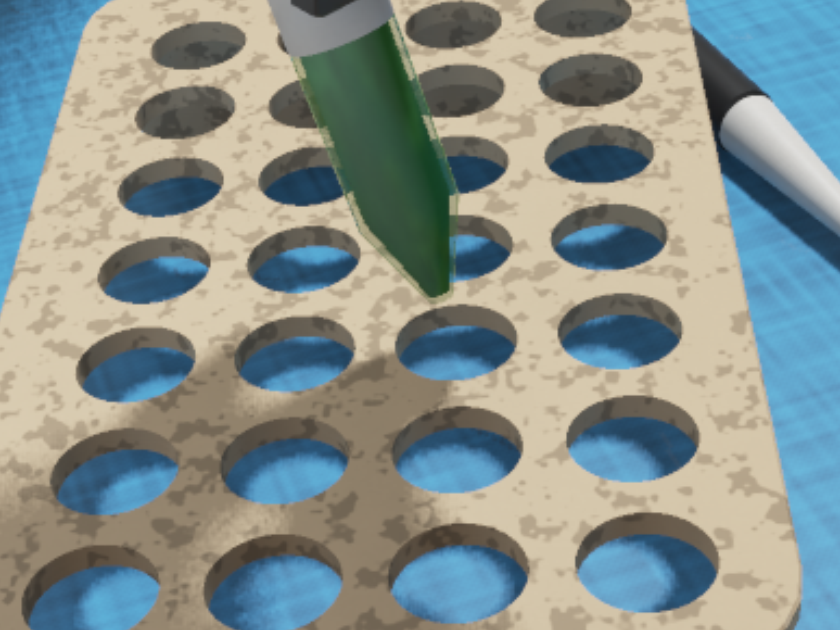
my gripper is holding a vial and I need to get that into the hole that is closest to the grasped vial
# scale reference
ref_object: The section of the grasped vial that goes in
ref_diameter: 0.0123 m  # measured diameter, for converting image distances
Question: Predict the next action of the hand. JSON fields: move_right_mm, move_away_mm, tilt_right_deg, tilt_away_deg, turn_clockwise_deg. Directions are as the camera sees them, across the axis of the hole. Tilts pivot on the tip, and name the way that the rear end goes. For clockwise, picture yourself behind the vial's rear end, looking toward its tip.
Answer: {"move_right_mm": 1.3, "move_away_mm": 1.2, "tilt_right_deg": 14, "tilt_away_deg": -15, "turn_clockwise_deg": 0}
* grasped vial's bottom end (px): (440, 298)
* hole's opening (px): (456, 341)
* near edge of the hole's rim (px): (459, 380)
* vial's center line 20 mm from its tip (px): (381, 139)
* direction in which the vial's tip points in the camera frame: [0.34, 0.80, 0.50]
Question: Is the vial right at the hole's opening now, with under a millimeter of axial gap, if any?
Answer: no
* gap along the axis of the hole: 8 mm
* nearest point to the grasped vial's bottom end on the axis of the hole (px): (451, 290)
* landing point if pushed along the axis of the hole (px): (445, 348)
